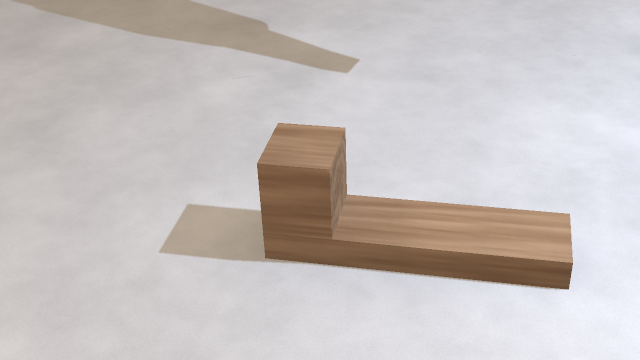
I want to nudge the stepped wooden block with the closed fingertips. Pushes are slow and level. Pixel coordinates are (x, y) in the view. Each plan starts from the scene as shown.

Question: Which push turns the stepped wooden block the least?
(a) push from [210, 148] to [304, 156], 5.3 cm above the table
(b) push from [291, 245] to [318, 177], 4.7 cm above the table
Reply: (a)

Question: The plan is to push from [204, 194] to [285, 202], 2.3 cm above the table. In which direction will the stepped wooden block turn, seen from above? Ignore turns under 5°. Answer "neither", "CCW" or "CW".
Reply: neither

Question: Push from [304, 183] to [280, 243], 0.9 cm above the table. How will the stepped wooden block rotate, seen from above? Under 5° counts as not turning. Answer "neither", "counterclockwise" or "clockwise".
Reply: counterclockwise

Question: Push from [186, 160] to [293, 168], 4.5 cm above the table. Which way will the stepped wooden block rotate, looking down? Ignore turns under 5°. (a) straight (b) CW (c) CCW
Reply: a
